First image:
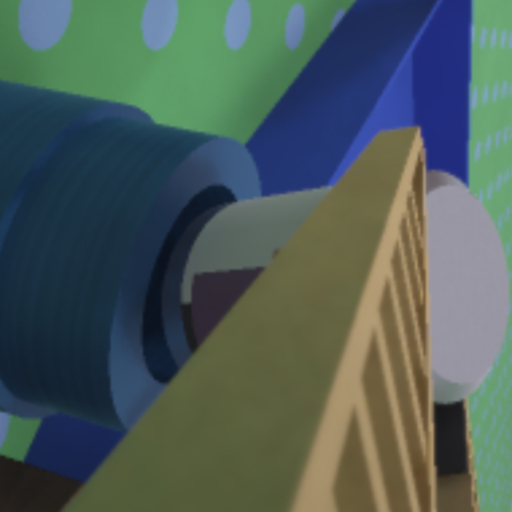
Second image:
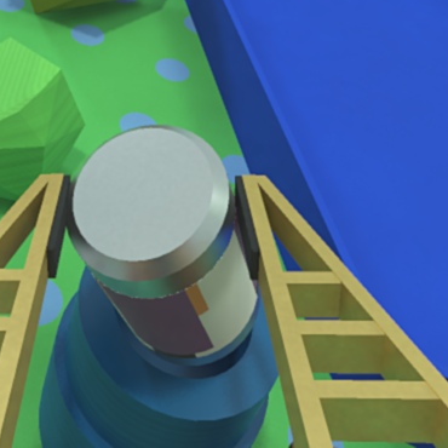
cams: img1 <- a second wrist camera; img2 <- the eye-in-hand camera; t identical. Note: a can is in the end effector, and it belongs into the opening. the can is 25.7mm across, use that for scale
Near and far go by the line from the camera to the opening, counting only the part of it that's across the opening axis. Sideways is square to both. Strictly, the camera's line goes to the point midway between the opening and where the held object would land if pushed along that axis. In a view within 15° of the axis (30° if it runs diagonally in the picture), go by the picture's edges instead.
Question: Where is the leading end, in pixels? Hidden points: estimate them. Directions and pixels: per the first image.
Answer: (227, 297)
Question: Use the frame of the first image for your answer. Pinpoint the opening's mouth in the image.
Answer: (197, 281)
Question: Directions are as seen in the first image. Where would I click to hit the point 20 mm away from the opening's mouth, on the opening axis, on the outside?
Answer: (327, 313)
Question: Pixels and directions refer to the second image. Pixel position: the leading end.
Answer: (193, 294)
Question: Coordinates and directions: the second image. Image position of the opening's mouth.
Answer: (183, 305)
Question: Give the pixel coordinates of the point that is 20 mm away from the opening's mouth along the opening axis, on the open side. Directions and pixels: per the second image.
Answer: (210, 240)
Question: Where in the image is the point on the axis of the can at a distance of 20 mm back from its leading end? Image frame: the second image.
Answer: (170, 247)
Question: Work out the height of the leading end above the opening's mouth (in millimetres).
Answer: 5.4
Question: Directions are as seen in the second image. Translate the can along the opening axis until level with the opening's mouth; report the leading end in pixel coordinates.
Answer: (186, 311)
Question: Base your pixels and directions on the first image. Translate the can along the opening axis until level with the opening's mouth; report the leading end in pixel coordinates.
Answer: (193, 289)
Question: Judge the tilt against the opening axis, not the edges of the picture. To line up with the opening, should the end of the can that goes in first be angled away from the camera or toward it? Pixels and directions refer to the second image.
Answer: toward
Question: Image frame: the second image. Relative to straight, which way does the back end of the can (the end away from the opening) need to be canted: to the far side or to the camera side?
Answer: Far side
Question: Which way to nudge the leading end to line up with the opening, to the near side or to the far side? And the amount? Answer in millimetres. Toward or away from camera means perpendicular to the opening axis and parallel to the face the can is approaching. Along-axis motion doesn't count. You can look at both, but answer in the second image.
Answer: 0.7 mm to the far side
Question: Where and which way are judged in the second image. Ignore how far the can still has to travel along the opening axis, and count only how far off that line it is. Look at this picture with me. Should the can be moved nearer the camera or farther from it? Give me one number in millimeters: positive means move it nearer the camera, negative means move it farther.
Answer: -0.7 mm
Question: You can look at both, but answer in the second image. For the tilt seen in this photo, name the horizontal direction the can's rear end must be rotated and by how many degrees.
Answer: Right, 19°
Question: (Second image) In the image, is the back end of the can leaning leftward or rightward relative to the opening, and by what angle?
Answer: Leftward, 19°
